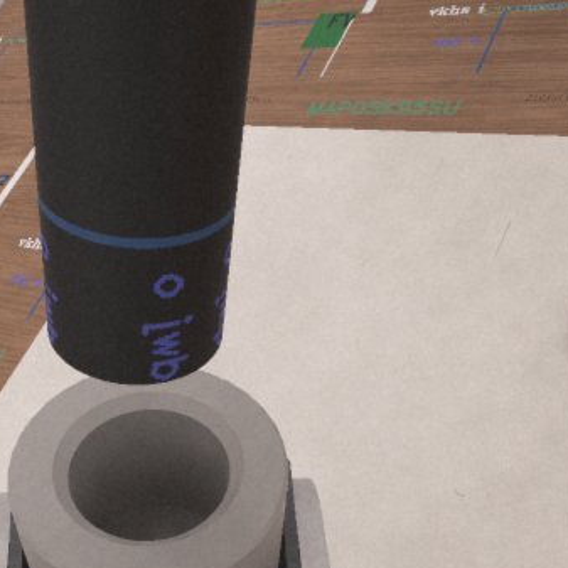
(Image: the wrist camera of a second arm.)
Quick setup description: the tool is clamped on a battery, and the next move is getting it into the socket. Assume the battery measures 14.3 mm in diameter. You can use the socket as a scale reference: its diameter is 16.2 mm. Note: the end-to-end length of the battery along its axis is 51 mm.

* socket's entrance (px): (148, 463)
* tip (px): (136, 331)
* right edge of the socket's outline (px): (229, 454)
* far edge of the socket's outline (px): (142, 401)
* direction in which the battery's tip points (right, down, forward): [-0.08, 0.74, 0.67]

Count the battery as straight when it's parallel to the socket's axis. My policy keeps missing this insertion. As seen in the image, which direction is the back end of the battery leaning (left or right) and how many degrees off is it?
Right, 5.0 degrees

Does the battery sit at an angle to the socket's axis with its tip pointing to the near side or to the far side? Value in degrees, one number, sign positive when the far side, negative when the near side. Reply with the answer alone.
-6.5

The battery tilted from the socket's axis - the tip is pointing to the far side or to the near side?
near side

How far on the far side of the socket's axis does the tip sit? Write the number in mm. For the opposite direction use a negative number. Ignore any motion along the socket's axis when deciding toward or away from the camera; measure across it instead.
0.0
